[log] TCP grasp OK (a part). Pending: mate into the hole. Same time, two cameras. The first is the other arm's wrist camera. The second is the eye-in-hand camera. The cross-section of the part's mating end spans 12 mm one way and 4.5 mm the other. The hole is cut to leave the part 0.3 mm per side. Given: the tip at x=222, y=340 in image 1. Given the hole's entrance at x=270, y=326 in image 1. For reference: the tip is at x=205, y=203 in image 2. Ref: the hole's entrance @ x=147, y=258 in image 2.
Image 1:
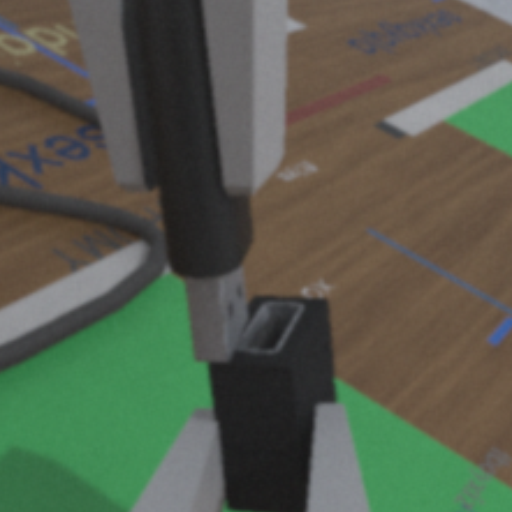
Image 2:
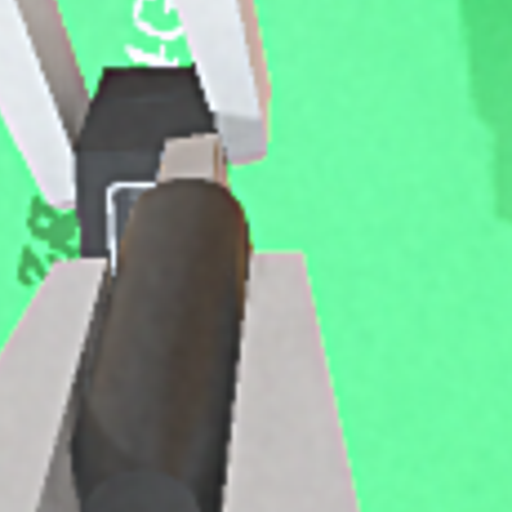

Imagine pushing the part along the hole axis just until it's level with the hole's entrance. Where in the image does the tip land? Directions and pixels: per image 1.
x=222, y=342
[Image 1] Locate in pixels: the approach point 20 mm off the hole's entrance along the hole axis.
x=255, y=186
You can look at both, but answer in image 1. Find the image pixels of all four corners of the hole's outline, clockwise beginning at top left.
x=266, y=304, x=301, y=305, x=274, y=351, x=237, y=349
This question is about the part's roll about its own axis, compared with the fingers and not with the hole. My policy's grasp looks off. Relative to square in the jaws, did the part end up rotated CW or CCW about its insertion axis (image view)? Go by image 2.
CCW
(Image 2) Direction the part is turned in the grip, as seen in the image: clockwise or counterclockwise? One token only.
counterclockwise
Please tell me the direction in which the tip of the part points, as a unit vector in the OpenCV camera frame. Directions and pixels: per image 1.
[0.06, 0.94, 0.34]
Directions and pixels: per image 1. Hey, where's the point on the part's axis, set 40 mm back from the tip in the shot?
x=187, y=35
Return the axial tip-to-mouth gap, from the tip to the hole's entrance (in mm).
0.3 mm
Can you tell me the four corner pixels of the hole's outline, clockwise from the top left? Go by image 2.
x=111, y=188, x=173, y=185, x=181, y=327, x=120, y=330
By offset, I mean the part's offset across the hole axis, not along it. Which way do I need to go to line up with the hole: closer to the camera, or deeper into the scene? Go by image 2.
Deeper into the scene.
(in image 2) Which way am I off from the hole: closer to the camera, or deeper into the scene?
Closer to the camera.
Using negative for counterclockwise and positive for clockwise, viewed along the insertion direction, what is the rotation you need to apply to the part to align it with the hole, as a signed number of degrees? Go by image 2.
+7°
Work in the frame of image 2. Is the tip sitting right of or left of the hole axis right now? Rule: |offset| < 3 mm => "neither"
Right
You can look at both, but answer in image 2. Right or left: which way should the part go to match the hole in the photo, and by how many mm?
Left, 3.8 mm
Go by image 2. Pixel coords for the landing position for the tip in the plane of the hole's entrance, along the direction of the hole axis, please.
x=205, y=202
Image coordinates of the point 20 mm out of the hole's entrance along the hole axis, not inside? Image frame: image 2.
x=122, y=369
